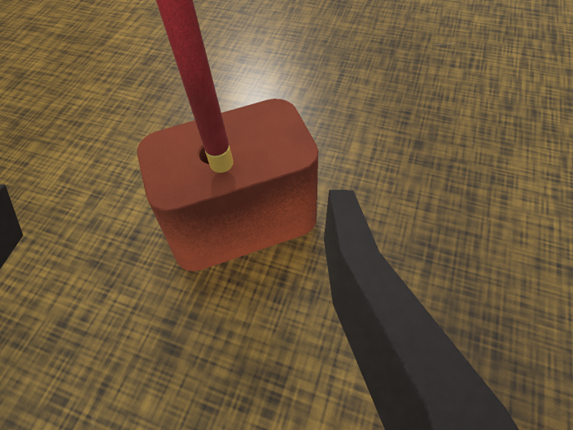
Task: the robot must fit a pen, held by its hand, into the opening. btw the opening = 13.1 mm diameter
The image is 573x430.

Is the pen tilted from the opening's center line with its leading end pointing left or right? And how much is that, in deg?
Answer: 2.0 deg right

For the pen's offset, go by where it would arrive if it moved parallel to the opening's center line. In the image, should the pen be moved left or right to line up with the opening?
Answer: Left

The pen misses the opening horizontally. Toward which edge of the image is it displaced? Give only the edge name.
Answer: right

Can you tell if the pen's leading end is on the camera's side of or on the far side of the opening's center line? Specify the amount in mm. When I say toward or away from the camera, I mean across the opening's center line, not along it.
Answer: 11.7 mm to the camera's side

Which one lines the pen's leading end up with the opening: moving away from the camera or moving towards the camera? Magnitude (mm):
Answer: 11.7 mm away

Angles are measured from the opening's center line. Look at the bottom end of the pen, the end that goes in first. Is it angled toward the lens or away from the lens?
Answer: away
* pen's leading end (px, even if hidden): (221, 164)
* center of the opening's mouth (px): (212, 152)
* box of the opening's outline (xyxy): [199, 142, 226, 163]
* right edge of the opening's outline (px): (226, 149)
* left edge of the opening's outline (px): (199, 155)
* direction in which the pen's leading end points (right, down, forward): [0.08, 0.57, 0.82]
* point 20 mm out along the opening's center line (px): (205, 122)
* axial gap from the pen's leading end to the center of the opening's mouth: 3.9 mm
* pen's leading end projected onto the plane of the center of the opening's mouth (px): (223, 169)
